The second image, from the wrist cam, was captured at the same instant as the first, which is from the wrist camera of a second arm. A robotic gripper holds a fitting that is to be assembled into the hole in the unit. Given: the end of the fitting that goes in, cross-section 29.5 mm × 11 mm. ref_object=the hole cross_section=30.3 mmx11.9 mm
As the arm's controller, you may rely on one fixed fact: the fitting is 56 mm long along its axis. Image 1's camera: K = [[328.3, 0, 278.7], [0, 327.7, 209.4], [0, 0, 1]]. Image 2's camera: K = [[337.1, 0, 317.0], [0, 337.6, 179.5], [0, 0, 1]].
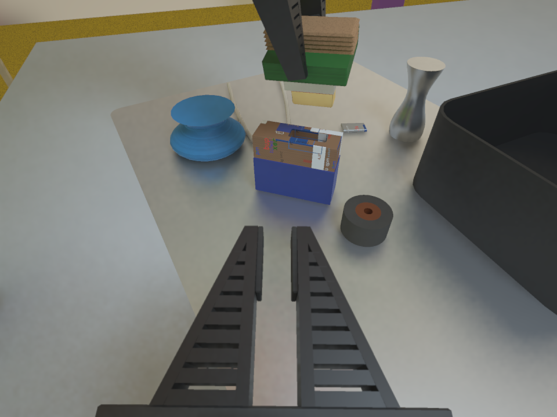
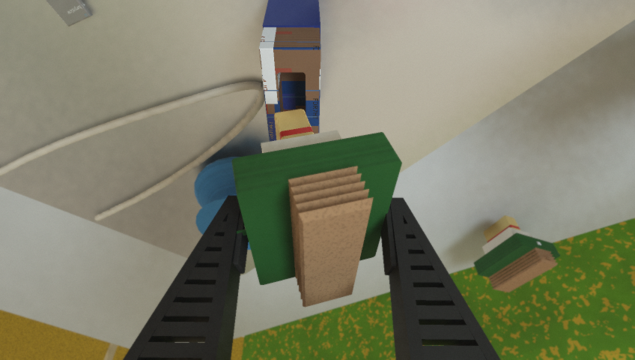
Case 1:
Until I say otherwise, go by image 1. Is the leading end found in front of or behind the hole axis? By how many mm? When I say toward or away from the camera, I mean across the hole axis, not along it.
0 mm
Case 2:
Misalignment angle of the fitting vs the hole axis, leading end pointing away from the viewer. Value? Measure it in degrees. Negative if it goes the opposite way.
13.5
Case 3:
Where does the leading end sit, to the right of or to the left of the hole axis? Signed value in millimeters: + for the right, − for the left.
2
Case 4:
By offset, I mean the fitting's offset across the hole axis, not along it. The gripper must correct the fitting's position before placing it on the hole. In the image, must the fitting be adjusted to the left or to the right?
To the left
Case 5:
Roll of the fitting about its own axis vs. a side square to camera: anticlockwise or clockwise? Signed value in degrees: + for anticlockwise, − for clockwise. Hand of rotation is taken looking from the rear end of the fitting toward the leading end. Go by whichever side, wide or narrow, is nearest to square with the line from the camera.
-14.7
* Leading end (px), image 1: (313, 100)
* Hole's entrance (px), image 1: (308, 135)
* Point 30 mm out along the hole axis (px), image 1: (310, 99)
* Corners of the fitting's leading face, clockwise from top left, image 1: (297, 94), (334, 97), (331, 107), (293, 103)
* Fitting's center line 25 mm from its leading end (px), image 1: (312, 70)
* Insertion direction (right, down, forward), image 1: [0.01, 0.70, 0.71]
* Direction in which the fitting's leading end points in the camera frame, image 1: [0.12, 0.52, 0.84]
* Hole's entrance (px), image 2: (292, 103)
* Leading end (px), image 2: (290, 140)
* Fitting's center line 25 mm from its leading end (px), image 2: (306, 187)
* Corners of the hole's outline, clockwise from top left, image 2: (277, 72), (305, 72), (306, 130), (281, 130)
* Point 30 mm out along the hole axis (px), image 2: (290, 145)
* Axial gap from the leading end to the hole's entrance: 29 mm
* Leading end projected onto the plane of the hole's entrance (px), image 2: (292, 98)
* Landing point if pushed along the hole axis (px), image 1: (311, 135)
